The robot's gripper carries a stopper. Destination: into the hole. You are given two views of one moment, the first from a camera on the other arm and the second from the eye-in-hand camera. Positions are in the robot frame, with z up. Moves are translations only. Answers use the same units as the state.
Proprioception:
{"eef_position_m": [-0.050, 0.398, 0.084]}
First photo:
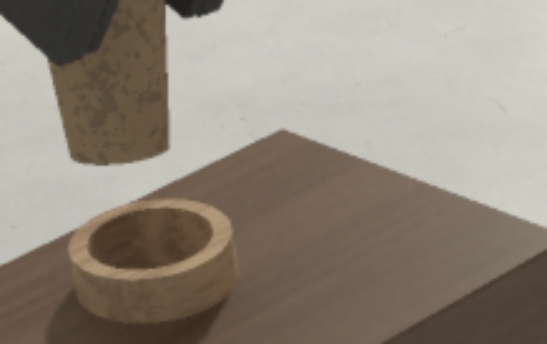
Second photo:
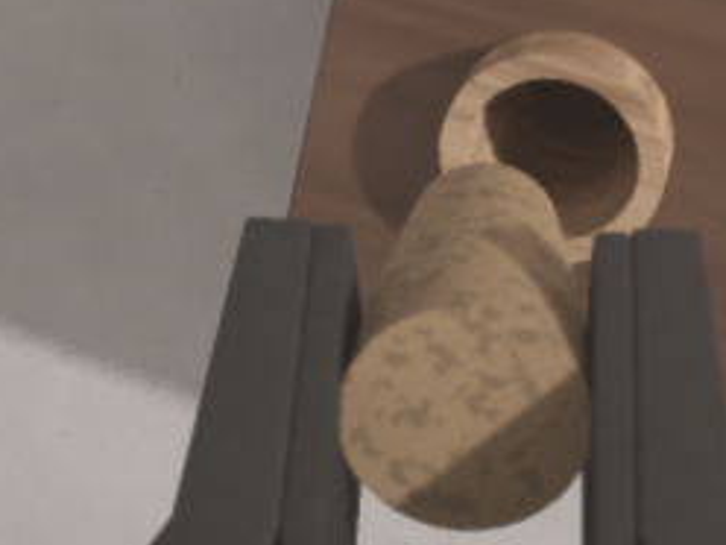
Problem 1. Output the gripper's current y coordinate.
0.398 m

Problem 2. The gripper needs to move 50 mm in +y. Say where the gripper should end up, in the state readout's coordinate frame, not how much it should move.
[-0.050, 0.448, 0.084]
